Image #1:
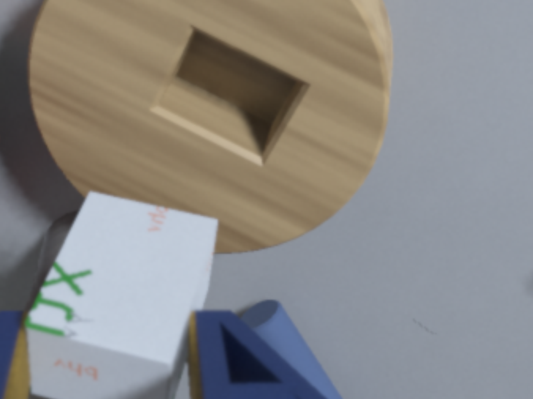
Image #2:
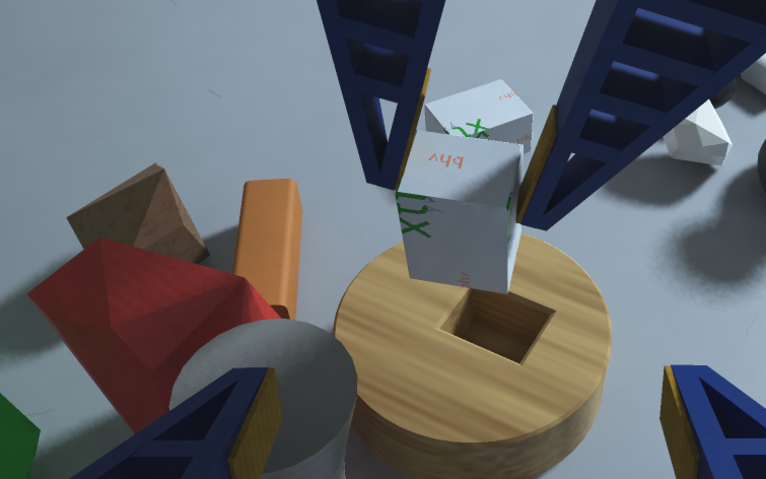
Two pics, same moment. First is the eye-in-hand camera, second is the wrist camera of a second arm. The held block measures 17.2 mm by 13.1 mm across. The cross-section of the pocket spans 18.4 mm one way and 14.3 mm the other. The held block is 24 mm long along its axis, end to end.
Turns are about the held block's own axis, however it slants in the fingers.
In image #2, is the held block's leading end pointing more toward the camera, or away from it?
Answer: away
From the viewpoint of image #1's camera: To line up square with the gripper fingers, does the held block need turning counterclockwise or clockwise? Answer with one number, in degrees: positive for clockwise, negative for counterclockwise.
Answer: -3
